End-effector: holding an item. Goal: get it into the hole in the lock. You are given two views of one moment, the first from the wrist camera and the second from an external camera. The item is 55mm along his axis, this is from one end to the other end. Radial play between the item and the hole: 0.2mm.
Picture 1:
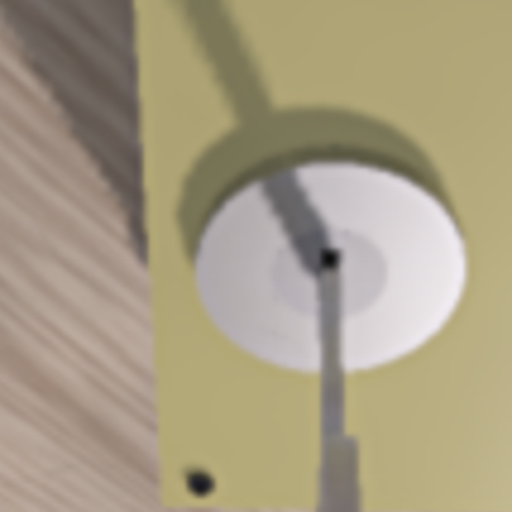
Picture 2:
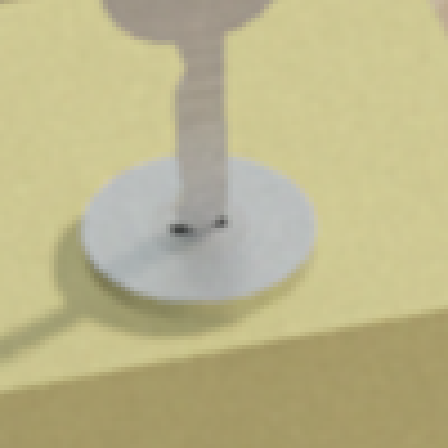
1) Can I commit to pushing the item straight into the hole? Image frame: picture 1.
Yes. It's lined up and straight, so slide it straight in.
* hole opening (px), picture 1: [329, 275]
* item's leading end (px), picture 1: [329, 277]
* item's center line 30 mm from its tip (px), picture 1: [333, 471]
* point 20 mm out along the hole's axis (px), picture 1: [331, 400]
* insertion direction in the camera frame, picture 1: [0.01, -0.81, 0.59]
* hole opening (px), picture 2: [199, 225]
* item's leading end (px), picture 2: [200, 224]
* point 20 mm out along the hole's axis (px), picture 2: [195, 103]
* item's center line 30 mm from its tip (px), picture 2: [194, 37]
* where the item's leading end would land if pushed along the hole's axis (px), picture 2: [200, 225]
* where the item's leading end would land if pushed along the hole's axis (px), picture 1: [329, 276]
